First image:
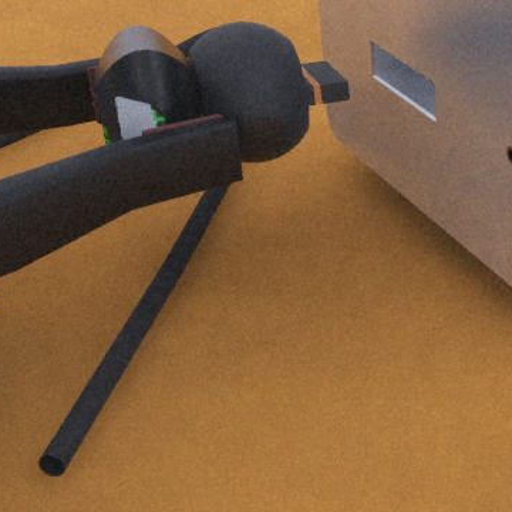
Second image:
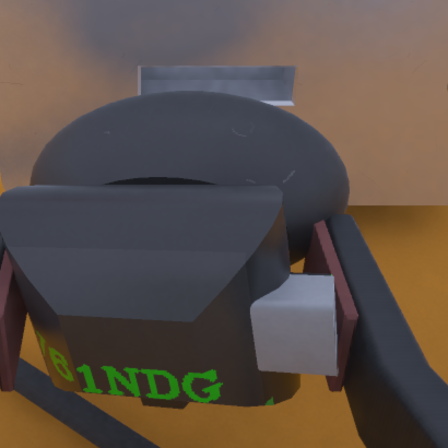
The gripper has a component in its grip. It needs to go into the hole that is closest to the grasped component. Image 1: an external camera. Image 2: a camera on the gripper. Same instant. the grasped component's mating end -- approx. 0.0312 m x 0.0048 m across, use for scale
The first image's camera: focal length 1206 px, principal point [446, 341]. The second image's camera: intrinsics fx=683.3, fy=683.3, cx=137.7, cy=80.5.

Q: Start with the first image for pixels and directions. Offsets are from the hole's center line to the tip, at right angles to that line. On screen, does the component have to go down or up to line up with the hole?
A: Down
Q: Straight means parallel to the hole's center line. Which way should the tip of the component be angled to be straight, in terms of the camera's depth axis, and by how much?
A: Away from the camera, 12°
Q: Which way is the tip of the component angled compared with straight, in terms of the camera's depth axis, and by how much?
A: Toward the camera, 12°
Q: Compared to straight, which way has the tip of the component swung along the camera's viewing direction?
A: Toward the camera
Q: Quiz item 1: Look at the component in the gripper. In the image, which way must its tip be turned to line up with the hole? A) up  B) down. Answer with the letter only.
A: A
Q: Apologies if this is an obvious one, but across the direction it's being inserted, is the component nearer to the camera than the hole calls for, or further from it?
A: further
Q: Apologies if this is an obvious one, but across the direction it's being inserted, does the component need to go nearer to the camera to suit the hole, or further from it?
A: nearer
